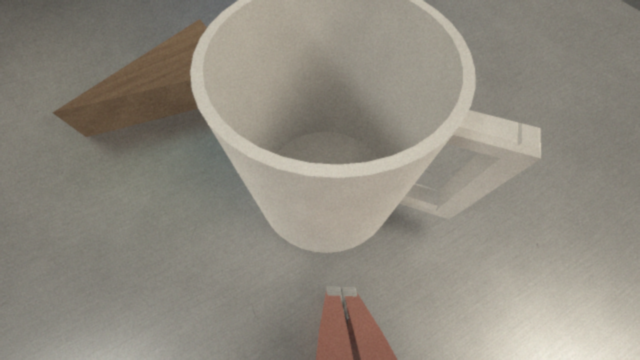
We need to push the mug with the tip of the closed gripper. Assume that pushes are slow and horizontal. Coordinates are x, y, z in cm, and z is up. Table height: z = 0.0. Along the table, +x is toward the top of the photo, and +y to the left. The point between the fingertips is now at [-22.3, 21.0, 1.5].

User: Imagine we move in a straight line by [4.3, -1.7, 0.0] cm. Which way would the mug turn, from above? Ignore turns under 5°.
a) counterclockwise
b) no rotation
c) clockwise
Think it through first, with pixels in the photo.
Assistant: The push goes from [340, 298] to [369, 212].
In the photo, it goes mostly up.
The center of mass is at [338, 154]. Projected to the push's height, it's at [335, 177].
The push's line passes right of the center of mass.
Pushing up, right of the center of mass, turns it counterclockwise.
Answer: a

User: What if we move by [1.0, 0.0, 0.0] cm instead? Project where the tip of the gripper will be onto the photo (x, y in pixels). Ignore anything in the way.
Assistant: [339, 277]
